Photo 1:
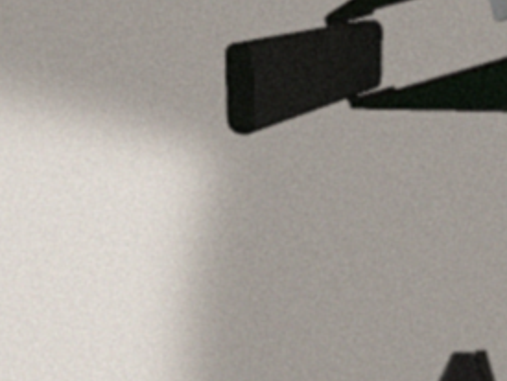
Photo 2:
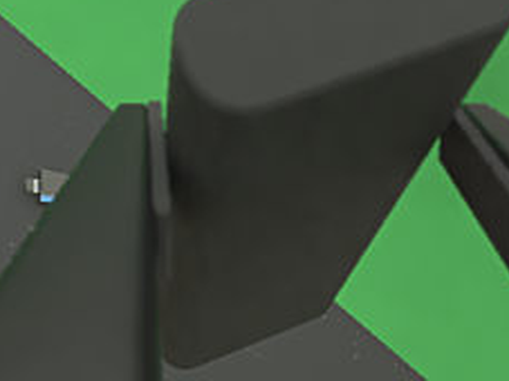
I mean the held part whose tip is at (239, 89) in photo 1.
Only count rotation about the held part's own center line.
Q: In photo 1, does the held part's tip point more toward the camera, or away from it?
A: Toward
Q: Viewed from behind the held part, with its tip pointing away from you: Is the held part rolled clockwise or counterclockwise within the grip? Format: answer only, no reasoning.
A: Counterclockwise
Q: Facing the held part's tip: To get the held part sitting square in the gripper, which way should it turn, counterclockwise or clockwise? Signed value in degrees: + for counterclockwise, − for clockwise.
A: 19
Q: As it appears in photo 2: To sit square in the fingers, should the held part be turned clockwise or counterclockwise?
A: Clockwise
